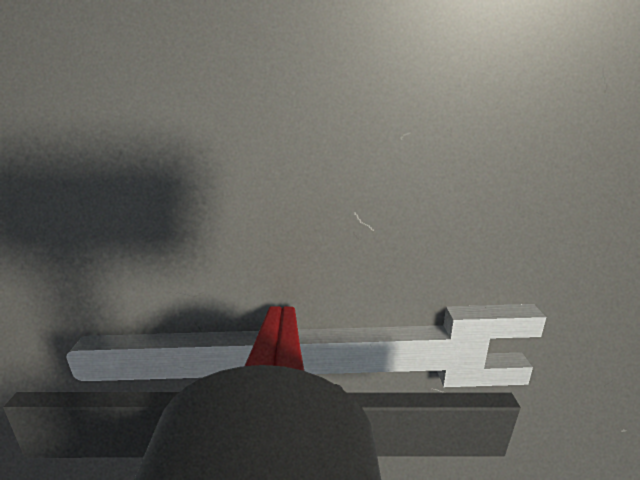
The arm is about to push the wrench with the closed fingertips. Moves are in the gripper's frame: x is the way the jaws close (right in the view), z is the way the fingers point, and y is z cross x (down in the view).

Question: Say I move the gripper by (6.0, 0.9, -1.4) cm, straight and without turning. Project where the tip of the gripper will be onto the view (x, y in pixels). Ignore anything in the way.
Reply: (439, 354)

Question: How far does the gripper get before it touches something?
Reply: All the way

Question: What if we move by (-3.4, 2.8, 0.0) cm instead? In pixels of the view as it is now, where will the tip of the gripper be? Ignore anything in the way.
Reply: (202, 365)

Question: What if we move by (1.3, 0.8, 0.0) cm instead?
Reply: (315, 328)
